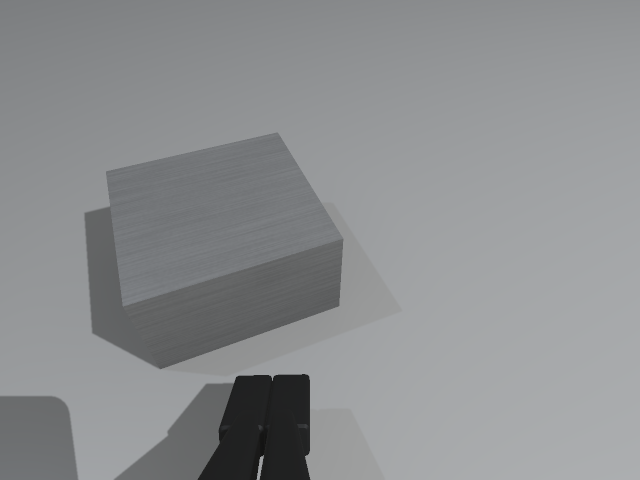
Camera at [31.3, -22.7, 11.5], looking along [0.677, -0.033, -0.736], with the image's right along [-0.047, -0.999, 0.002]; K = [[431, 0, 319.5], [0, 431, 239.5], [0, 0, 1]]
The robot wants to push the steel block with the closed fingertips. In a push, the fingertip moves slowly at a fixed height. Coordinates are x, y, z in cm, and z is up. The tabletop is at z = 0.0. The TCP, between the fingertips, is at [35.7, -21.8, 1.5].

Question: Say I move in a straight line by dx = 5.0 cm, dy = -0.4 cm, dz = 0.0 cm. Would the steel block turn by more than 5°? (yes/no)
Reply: yes
